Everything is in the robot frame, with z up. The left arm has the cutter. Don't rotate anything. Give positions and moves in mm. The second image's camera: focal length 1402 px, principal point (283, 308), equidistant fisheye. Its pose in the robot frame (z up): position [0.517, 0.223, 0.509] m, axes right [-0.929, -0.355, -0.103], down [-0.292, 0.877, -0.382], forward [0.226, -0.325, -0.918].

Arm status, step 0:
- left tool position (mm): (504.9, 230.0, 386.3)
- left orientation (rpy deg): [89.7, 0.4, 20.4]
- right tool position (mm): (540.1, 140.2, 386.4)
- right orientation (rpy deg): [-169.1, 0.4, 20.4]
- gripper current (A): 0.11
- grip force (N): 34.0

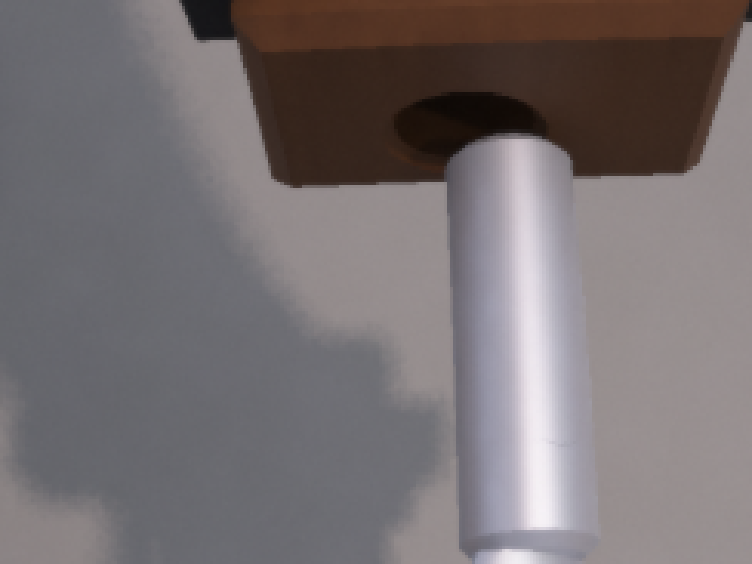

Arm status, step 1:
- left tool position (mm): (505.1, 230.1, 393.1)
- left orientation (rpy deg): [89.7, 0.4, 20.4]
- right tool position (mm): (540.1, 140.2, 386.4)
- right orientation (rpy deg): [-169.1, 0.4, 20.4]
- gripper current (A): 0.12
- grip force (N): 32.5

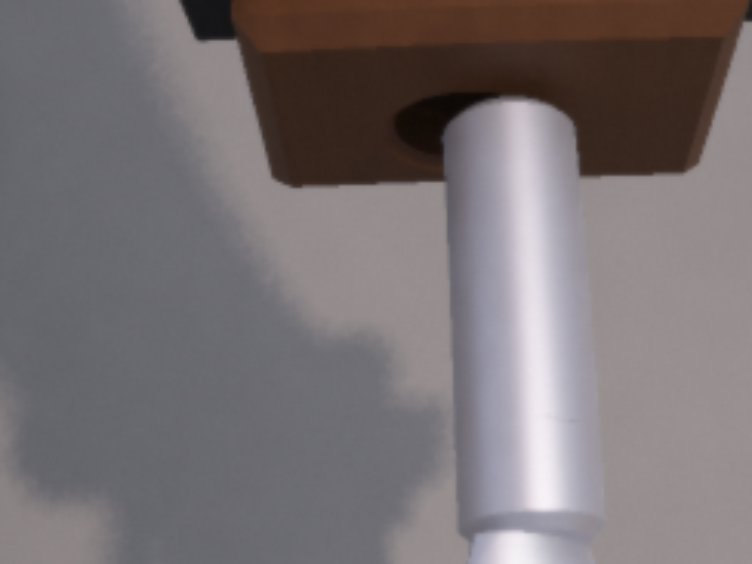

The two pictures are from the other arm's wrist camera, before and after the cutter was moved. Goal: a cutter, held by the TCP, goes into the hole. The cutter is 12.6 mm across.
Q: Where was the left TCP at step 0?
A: (504.9, 230.0, 386.3)
